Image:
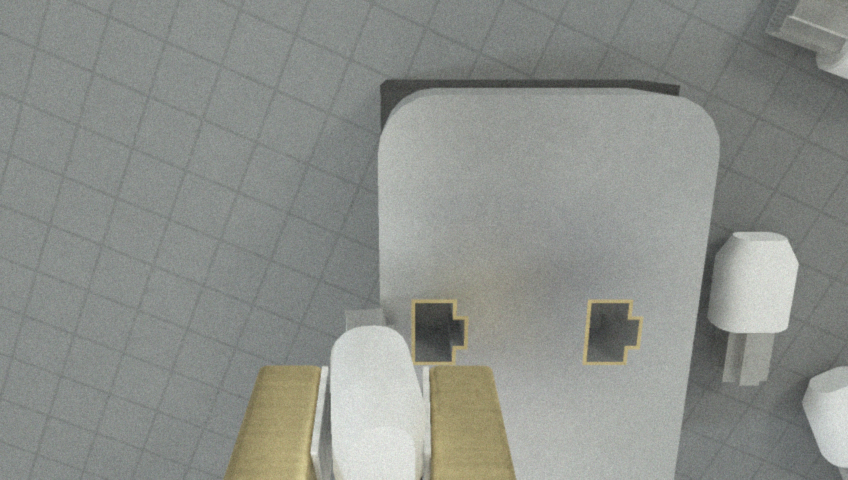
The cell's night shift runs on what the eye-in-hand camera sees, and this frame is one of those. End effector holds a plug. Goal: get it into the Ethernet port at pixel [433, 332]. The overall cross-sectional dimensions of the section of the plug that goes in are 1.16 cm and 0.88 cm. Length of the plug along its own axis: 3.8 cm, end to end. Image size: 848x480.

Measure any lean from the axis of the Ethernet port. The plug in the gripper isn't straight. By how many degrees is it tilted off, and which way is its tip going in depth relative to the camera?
2°, tip away from the camera
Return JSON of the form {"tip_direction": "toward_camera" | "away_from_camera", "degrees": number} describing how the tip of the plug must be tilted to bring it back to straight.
{"tip_direction": "toward_camera", "degrees": 2}
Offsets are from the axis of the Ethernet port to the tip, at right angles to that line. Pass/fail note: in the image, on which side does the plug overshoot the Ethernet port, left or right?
Left
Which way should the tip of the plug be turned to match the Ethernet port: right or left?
Right
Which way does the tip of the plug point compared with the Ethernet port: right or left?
Left
